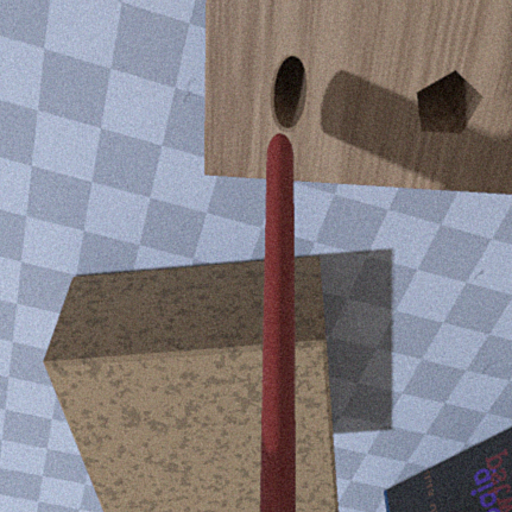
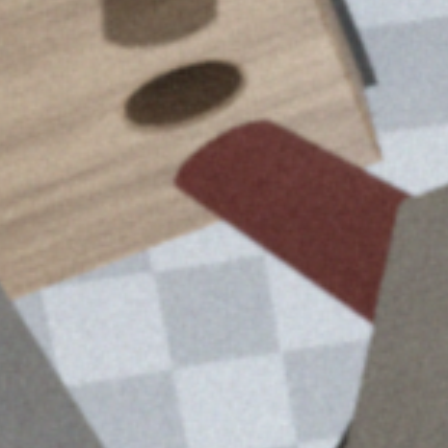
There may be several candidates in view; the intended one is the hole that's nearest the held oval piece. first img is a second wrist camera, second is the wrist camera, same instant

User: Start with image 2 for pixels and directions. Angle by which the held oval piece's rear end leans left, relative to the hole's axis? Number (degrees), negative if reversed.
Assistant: -18

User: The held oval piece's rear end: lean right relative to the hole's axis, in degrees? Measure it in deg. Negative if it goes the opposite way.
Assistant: 18

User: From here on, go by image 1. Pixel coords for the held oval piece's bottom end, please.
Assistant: (280, 160)

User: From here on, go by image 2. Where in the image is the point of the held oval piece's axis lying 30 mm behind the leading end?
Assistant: (358, 235)

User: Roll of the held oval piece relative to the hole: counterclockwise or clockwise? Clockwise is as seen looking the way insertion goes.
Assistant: counterclockwise

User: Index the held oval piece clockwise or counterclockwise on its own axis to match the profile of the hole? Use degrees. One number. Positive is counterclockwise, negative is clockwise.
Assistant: -5

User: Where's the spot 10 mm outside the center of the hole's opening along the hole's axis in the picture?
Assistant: (183, 130)

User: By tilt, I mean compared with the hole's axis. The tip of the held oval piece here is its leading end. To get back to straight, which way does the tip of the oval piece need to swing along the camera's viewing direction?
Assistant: Toward the camera

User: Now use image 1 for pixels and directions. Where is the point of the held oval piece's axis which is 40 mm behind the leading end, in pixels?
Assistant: (278, 410)

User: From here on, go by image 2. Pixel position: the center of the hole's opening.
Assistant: (183, 95)

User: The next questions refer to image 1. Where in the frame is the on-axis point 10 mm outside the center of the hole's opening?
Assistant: (291, 120)

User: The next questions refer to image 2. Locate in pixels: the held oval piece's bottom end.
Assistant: (226, 155)

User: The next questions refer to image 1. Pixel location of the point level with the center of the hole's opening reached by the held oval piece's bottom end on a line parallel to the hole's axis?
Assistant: (279, 114)

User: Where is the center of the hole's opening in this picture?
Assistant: (290, 94)

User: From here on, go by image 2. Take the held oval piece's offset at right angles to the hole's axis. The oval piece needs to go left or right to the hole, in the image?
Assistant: Left

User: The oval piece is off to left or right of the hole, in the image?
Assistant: Right

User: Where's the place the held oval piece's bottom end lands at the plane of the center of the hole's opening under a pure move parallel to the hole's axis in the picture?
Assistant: (222, 95)

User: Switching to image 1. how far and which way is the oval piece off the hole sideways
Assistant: 1.7 mm left

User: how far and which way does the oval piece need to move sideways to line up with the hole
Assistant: 1.7 mm right
